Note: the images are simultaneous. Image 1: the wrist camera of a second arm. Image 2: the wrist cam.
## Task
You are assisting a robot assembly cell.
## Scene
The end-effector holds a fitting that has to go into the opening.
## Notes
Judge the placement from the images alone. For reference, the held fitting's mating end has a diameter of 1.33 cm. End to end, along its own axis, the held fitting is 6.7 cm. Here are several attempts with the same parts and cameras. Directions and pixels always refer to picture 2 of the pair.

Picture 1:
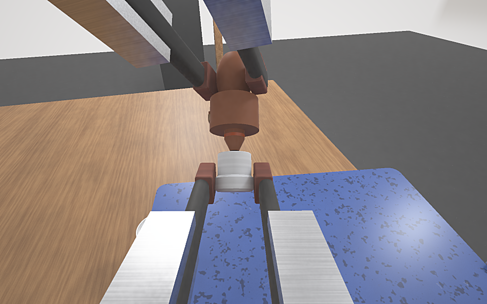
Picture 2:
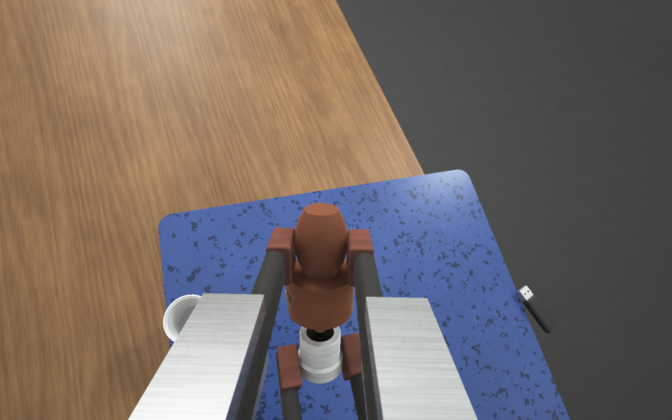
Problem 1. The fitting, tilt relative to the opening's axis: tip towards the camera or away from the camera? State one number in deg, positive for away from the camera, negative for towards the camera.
0
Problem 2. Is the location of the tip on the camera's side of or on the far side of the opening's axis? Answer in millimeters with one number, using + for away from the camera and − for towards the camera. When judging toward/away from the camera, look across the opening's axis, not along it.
-0.1
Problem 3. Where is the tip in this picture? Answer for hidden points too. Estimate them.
(320, 328)
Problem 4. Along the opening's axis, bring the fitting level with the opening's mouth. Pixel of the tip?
(320, 331)
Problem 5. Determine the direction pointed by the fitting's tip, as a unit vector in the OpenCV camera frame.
[-0.02, 0.93, 0.37]
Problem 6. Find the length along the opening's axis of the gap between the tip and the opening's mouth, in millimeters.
2.1 mm

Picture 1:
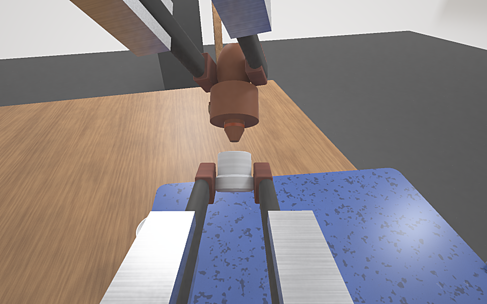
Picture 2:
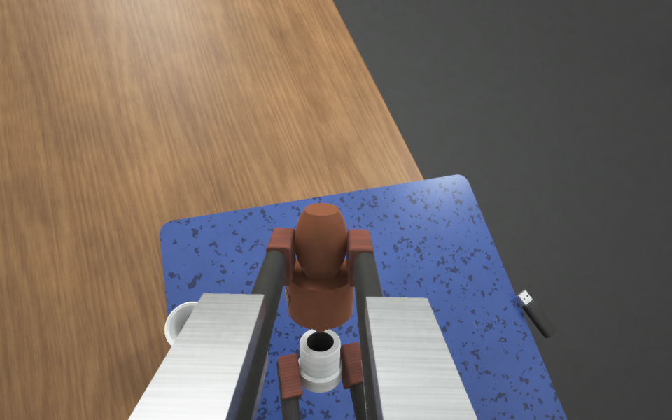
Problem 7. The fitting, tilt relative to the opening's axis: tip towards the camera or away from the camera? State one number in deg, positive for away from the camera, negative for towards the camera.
0
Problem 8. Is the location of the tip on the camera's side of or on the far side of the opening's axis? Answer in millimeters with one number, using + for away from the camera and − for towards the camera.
0.0
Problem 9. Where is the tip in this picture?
(320, 328)
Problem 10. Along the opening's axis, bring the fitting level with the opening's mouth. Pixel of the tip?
(320, 341)
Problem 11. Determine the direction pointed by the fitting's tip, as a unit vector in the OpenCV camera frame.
[-0.02, 0.93, 0.37]
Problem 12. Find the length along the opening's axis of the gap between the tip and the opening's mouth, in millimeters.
8.4 mm

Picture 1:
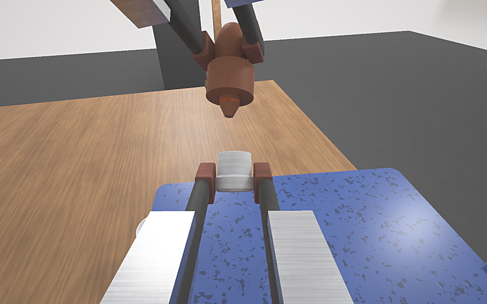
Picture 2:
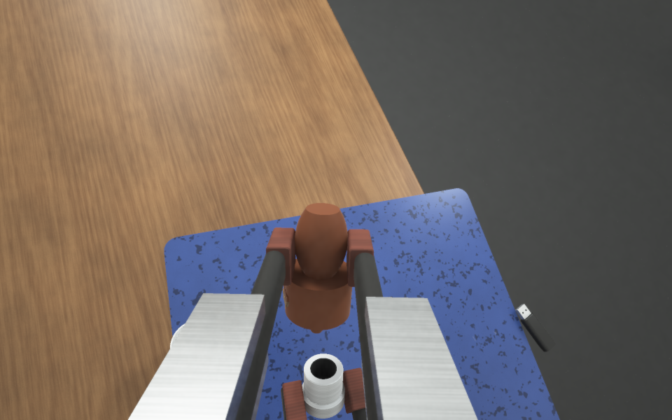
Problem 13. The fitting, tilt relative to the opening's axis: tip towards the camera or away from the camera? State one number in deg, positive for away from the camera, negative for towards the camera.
-1
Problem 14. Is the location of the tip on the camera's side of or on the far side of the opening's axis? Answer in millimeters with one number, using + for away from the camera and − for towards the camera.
0.3
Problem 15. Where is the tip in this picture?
(316, 329)
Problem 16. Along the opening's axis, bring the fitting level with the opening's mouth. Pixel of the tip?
(316, 367)
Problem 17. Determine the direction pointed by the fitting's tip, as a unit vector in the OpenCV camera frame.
[-0.06, 0.94, 0.35]
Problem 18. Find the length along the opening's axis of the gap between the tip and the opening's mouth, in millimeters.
25.9 mm

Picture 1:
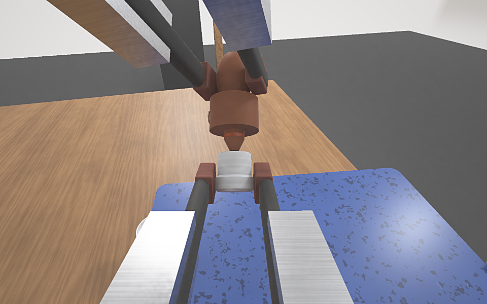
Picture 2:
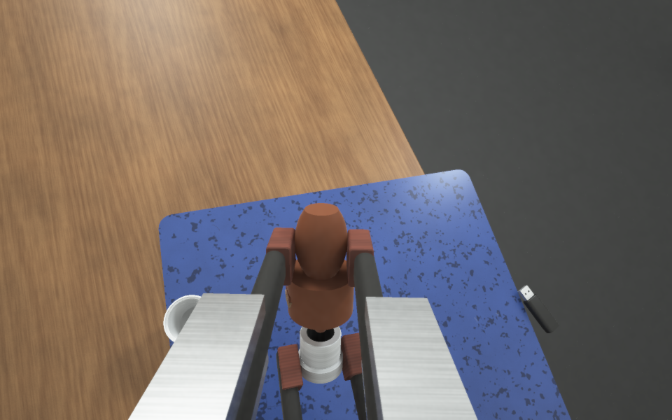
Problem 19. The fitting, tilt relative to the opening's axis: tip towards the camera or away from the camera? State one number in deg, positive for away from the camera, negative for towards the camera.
0
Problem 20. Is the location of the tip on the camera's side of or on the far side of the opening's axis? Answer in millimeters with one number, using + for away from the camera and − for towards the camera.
0.0
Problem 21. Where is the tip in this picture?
(320, 328)
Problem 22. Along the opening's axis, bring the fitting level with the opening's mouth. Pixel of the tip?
(320, 331)
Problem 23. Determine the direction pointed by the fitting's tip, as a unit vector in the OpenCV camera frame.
[-0.02, 0.93, 0.37]
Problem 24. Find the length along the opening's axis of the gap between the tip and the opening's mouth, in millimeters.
2.0 mm
